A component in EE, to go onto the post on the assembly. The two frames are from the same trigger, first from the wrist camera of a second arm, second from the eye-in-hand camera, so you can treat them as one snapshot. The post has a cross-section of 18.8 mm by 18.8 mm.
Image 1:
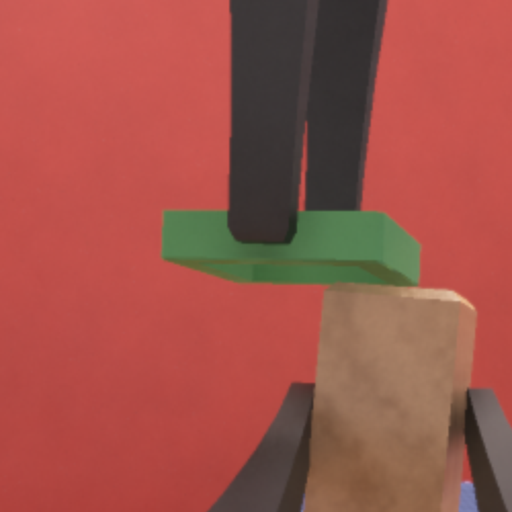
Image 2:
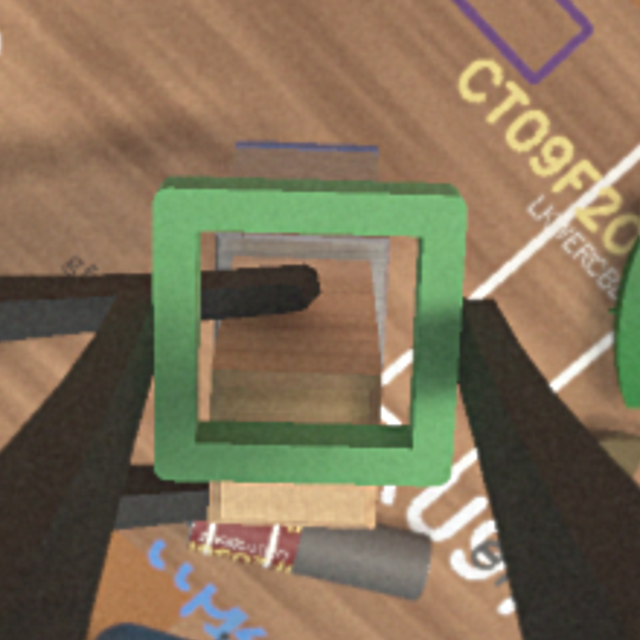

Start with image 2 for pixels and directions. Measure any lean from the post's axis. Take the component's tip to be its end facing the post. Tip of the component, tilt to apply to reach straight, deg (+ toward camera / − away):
3°
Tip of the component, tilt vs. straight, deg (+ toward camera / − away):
-3°
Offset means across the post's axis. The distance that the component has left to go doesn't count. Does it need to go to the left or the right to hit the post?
left
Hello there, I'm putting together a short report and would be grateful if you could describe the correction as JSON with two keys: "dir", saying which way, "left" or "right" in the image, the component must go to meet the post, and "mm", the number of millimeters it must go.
{"dir": "left", "mm": 0.9}
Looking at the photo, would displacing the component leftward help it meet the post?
Yes
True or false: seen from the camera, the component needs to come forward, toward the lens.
False
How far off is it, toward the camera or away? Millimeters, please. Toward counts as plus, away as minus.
+16.2 mm
